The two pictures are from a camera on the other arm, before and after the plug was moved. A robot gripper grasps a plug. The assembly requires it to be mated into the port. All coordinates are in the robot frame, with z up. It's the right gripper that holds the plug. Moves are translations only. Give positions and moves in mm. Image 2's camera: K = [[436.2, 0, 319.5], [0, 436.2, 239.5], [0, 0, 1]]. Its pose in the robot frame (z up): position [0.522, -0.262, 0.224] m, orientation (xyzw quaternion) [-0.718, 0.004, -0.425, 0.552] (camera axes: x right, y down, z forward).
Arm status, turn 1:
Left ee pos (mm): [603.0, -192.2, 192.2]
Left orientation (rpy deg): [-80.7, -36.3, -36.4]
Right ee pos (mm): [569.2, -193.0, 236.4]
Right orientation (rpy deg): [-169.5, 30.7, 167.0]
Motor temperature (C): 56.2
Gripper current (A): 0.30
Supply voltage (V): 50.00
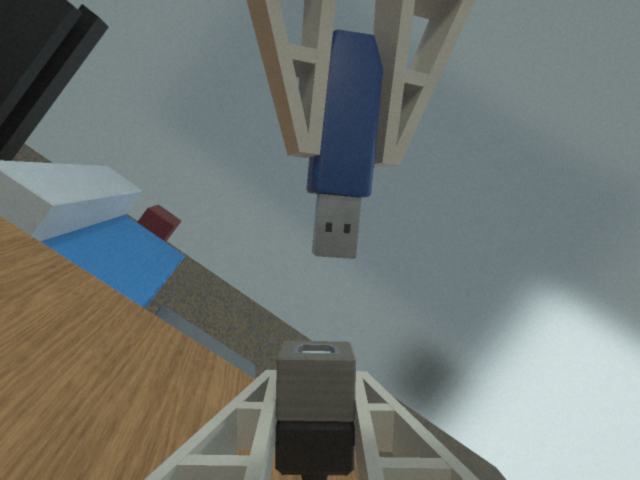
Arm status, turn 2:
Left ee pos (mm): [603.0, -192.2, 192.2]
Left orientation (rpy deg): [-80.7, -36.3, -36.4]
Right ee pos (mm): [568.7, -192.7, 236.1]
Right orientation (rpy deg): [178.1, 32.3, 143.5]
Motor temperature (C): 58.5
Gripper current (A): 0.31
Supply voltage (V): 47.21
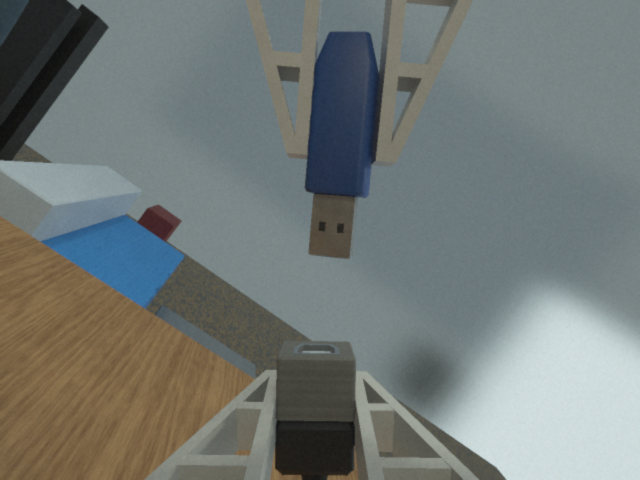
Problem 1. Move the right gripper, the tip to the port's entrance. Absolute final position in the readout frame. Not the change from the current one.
[584.2, -189.9, 216.7]
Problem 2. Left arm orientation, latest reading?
[-80.7, -36.3, -36.4]
